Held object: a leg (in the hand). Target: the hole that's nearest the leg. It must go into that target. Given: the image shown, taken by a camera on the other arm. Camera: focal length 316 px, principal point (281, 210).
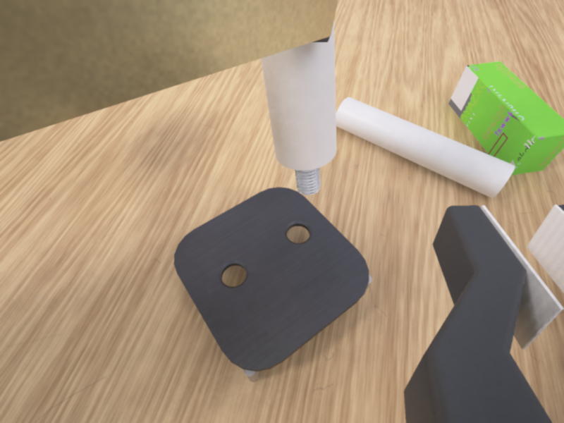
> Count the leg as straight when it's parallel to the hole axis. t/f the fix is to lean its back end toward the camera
true
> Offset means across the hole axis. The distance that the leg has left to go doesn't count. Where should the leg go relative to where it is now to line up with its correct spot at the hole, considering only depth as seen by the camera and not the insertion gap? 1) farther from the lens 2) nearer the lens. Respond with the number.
2
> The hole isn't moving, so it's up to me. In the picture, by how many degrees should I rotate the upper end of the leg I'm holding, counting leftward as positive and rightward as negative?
-7°
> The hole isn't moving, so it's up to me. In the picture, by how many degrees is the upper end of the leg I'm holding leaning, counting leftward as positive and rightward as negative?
7°
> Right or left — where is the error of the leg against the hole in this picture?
Right
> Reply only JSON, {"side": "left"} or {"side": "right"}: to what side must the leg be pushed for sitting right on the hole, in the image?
{"side": "left"}
